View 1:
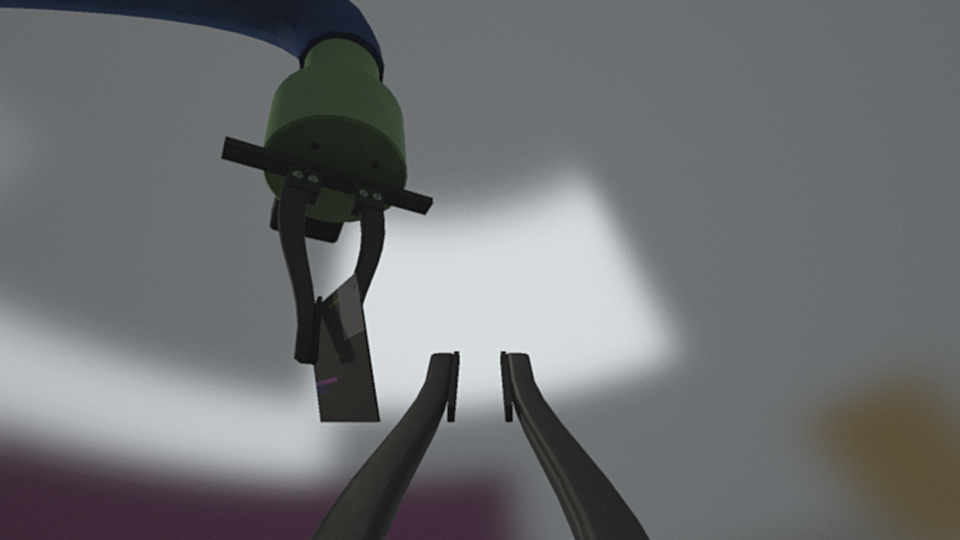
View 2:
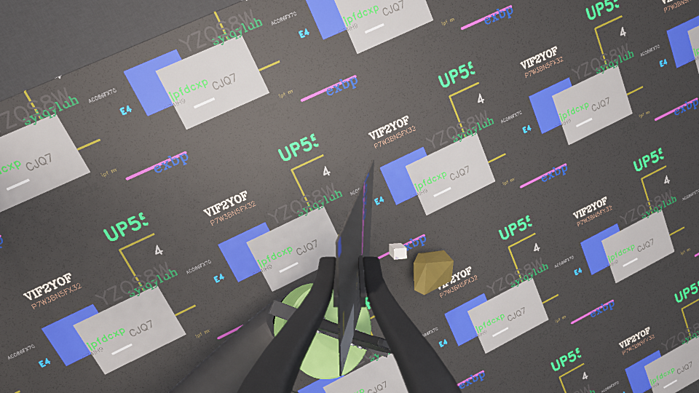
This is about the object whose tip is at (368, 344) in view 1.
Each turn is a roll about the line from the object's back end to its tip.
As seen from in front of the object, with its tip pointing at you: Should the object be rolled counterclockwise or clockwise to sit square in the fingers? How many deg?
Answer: 16° clockwise
